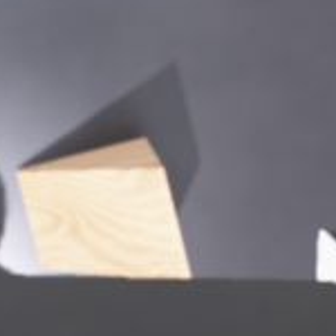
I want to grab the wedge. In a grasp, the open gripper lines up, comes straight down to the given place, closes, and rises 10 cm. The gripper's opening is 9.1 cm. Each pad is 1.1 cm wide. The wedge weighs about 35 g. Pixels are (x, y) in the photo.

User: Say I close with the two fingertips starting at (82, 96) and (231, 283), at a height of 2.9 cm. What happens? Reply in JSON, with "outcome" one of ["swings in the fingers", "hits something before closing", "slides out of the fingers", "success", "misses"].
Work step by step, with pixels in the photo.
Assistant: Way in: clear.
The fingers overlap it by 1.8 cm from their tips.
They meet a corner or a slope.
That's too steep for friction to hold.
Answer: {"outcome": "slides out of the fingers"}
